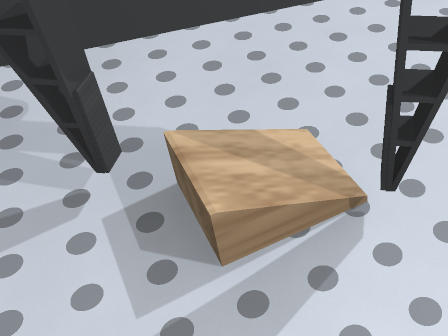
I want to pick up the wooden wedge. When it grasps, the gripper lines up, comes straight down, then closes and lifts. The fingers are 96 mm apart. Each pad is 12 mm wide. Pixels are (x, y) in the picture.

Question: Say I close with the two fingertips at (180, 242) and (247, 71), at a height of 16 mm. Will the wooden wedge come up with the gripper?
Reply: No.
